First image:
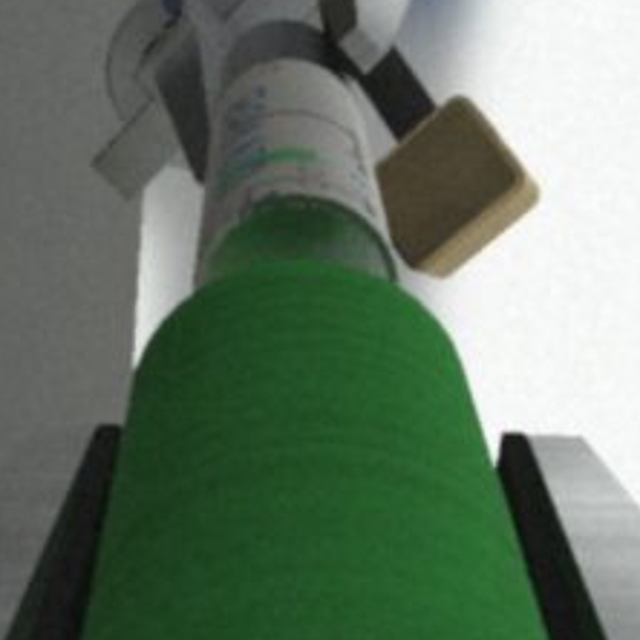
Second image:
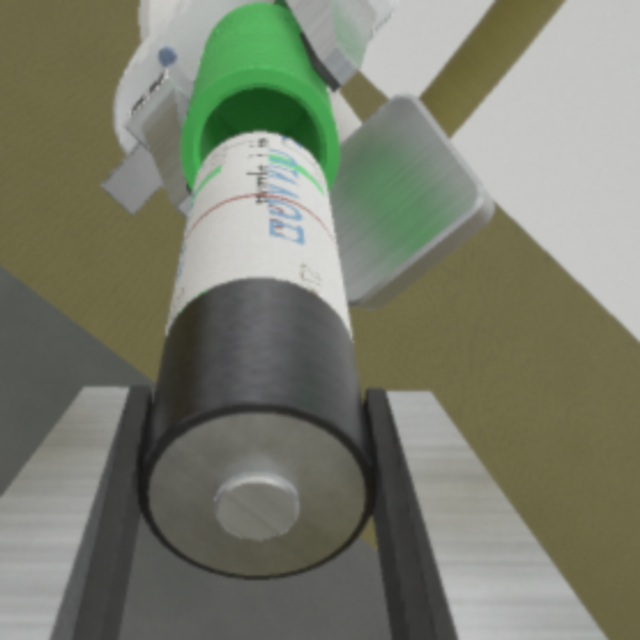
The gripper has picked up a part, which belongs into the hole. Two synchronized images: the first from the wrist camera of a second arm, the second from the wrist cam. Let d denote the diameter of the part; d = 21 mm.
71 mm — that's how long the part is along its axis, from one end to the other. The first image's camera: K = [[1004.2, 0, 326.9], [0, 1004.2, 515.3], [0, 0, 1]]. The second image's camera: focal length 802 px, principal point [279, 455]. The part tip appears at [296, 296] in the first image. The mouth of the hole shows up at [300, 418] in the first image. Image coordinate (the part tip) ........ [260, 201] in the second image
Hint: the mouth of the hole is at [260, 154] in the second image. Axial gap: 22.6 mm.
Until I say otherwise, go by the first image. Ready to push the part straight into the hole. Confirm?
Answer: Yes. It's lined up and straight, so push it straight in.
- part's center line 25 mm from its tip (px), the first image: [291, 202]
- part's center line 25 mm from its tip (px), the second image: [259, 272]
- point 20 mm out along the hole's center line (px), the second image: [259, 196]
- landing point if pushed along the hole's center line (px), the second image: [261, 153]
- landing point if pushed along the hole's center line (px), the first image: [303, 418]
